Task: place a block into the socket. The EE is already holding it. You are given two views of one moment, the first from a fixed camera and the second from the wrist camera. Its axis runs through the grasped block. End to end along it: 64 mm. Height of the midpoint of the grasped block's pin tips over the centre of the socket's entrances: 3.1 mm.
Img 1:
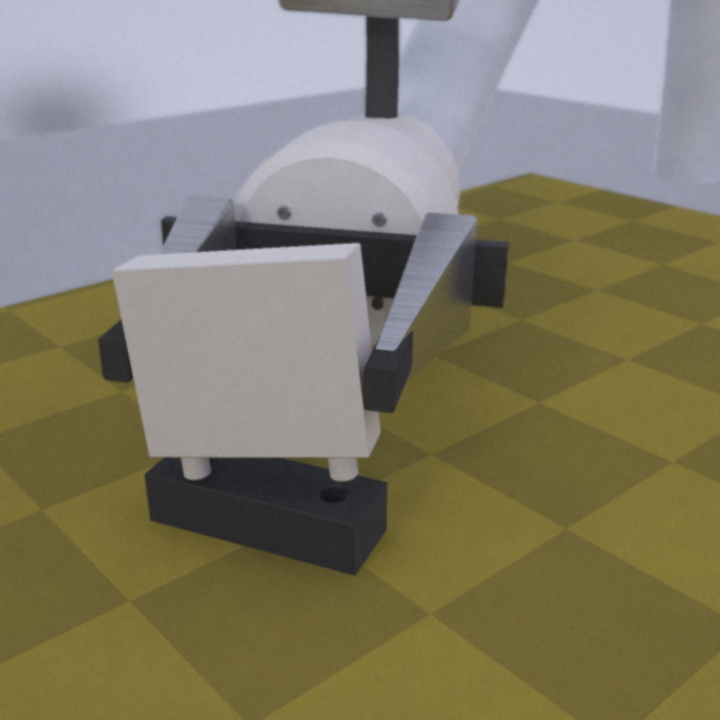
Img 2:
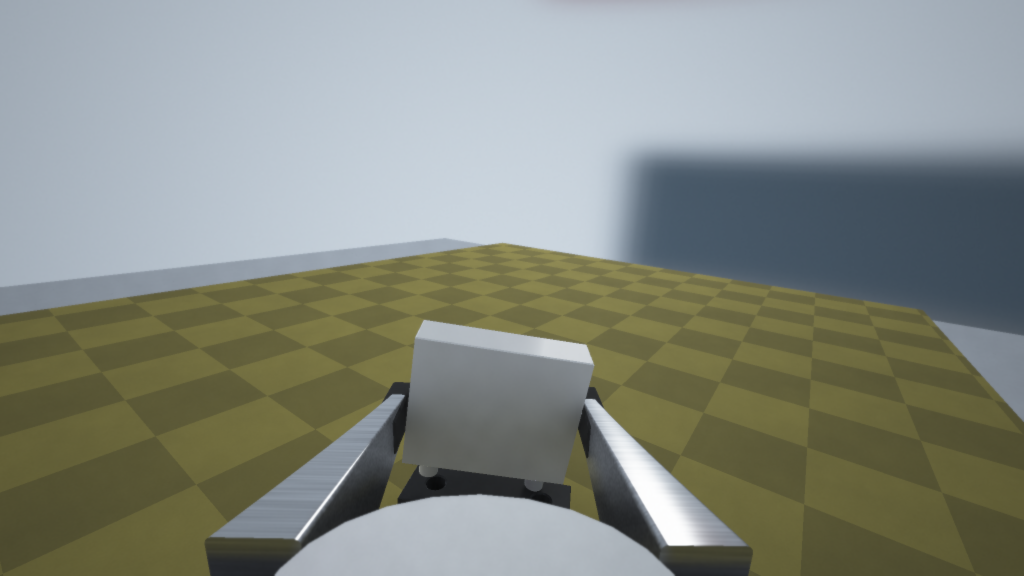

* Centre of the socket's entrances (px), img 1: (264, 477)
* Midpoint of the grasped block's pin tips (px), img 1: (269, 475)
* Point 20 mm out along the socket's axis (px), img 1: (260, 416)
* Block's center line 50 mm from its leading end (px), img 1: (243, 306)
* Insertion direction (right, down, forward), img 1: [0.01, 0.90, 0.43]
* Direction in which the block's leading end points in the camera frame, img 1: [0.11, 0.94, 0.33]
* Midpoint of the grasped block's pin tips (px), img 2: (481, 478)
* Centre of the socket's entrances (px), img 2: (487, 491)
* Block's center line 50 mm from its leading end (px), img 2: (500, 373)
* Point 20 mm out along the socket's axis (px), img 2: (489, 448)
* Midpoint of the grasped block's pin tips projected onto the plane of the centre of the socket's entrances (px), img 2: (480, 484)
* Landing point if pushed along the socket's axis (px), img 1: (270, 484)

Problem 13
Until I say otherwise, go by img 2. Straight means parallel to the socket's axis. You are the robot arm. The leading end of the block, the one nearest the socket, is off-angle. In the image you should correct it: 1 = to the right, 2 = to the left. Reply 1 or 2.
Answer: 1

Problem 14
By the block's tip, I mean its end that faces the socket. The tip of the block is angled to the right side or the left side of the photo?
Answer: It is angled to the left side.

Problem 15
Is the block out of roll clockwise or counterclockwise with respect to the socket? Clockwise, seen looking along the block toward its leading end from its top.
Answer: Counterclockwise

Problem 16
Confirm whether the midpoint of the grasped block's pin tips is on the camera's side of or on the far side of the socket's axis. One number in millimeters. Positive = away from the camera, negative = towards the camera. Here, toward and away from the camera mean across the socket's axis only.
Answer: 4

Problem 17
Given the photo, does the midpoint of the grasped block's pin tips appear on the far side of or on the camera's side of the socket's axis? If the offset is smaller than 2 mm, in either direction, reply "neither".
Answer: Far side

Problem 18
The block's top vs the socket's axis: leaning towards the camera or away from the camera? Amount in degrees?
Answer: Towards, 4.5°

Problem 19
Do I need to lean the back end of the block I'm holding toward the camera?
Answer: No.

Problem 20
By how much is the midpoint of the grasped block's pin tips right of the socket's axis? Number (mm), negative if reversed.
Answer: -3

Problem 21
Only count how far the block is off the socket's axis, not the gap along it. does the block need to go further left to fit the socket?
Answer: no

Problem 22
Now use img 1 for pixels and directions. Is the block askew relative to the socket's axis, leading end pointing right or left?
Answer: Right
